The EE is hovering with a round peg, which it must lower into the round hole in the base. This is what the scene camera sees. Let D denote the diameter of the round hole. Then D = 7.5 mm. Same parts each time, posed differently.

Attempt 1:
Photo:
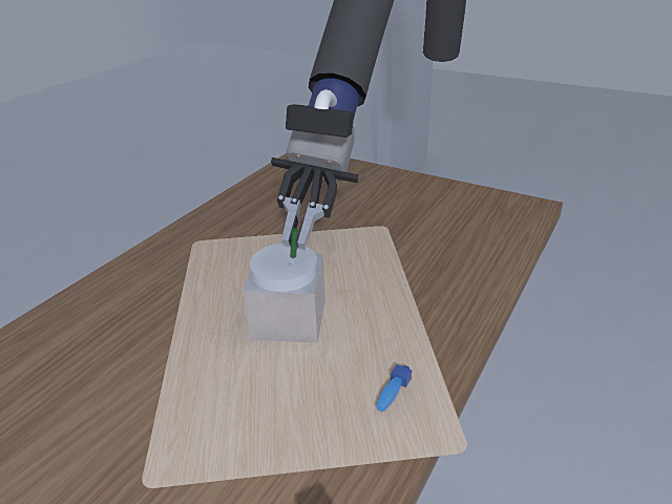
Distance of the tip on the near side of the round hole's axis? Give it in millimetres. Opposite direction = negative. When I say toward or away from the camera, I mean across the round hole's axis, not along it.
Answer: +7
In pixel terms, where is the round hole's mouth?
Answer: [292, 263]

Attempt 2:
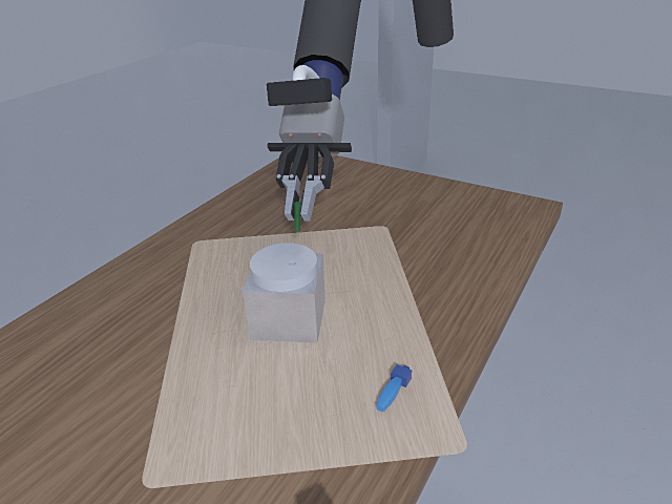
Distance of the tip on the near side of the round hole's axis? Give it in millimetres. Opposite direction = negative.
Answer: -26
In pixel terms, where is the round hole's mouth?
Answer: [292, 263]

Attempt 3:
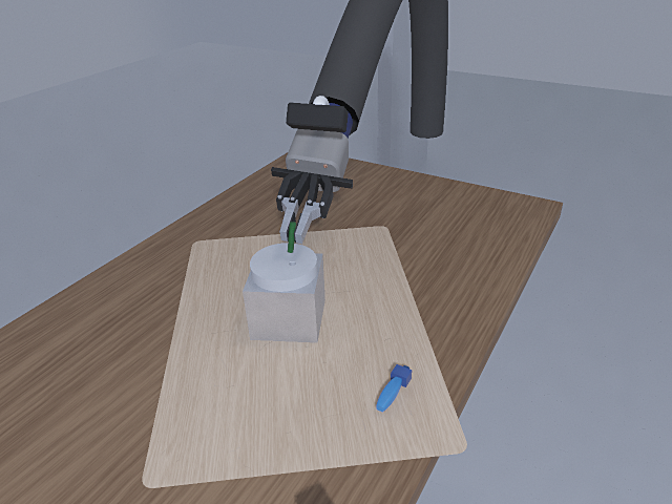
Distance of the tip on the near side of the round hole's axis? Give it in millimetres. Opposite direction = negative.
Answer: -10
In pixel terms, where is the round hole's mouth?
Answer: [292, 263]

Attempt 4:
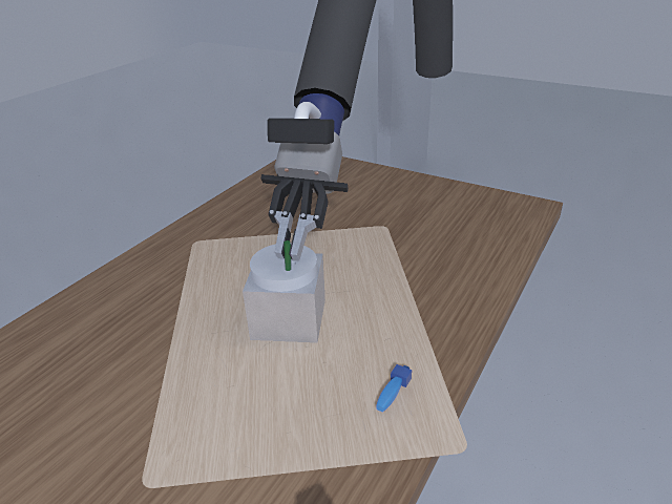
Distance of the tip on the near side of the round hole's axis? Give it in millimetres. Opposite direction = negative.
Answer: +15
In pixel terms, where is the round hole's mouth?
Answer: [292, 263]

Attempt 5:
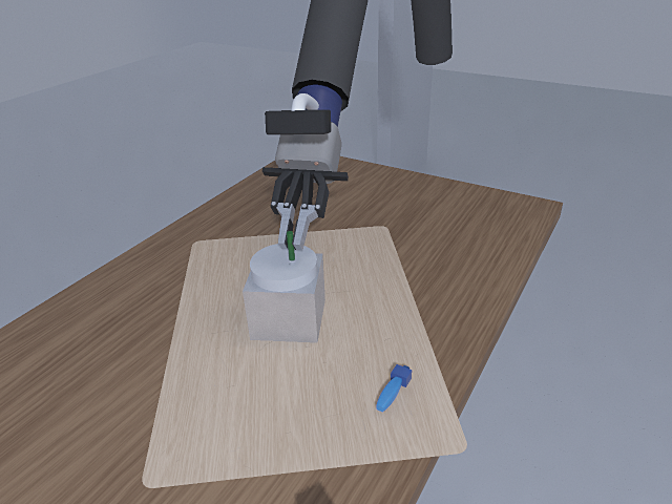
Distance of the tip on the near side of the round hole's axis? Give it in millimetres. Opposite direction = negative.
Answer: 0
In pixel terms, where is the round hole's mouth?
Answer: [292, 263]

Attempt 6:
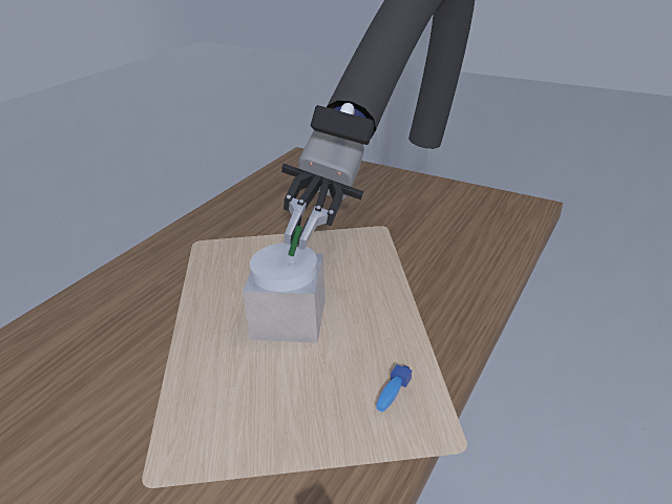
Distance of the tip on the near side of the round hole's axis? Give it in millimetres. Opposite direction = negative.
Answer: +2
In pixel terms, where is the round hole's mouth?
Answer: [292, 263]
